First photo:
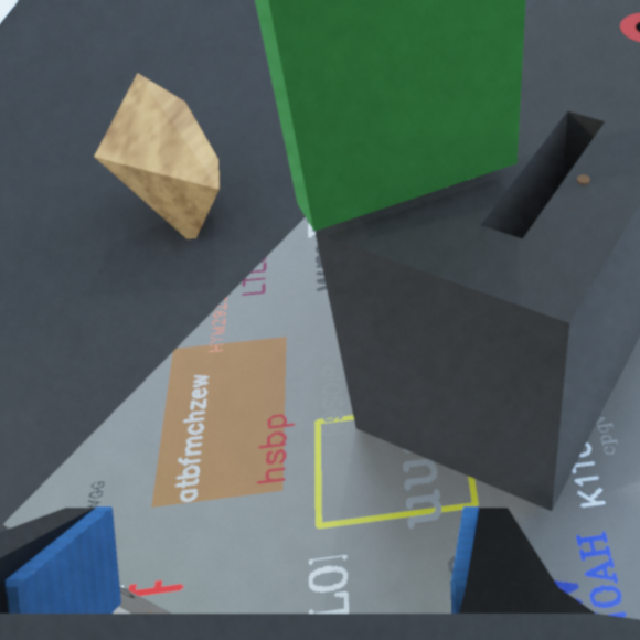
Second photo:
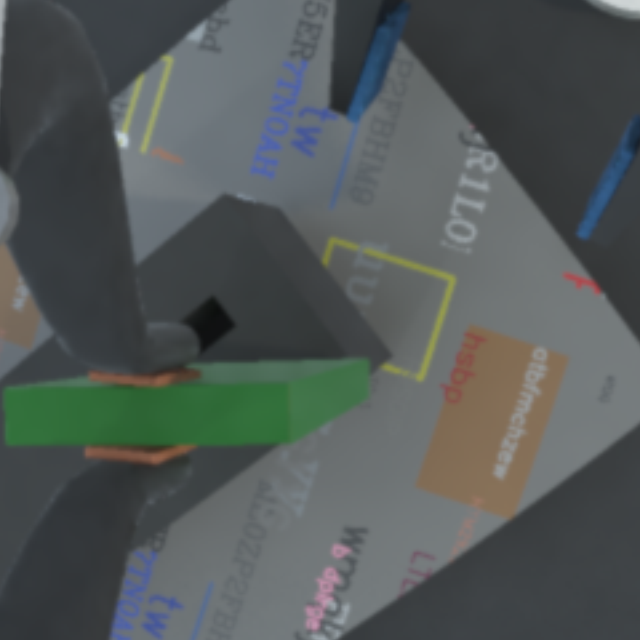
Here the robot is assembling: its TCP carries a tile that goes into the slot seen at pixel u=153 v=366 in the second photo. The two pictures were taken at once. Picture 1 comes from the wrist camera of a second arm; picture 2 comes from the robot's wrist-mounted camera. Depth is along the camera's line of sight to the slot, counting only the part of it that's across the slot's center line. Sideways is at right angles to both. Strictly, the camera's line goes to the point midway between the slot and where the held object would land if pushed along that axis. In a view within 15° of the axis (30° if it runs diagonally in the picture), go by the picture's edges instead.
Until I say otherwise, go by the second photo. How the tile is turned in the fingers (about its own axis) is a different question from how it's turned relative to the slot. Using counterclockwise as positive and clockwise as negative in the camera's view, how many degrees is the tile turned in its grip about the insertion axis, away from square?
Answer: +5°

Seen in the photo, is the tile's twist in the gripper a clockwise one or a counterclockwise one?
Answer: It's a counterclockwise twist.

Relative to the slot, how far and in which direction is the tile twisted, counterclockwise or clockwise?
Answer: It's twisted 35° clockwise.

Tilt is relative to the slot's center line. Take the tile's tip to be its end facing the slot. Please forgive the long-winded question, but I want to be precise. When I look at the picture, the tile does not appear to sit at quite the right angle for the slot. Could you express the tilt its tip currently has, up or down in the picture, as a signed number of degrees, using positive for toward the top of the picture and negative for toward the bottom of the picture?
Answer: -3°

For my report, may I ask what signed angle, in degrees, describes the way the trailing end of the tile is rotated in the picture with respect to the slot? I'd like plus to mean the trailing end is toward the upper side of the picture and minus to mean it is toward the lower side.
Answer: +3°

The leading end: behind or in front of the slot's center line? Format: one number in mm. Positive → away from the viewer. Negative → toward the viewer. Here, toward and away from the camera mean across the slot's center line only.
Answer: -20

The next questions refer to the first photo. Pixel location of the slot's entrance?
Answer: [547, 169]

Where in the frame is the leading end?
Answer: [410, 183]

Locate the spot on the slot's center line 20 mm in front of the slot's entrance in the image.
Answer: [553, 55]

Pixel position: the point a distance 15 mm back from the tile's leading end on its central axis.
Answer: [404, 98]

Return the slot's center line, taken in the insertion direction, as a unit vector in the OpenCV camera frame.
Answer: [-0.02, 0.67, 0.74]

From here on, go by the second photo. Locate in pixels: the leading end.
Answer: [273, 380]

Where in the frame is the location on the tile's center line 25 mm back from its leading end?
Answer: [238, 390]

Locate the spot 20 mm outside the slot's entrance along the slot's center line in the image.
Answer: [115, 377]

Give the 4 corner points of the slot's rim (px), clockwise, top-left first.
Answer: [74, 405], [213, 294], [236, 325], [96, 436]

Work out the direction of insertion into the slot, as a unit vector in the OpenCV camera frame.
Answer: [0.28, -0.03, 0.96]

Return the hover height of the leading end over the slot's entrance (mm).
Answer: 4

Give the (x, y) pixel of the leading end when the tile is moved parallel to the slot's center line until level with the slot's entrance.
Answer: [277, 378]

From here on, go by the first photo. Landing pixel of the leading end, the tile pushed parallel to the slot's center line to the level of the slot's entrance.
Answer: [412, 203]
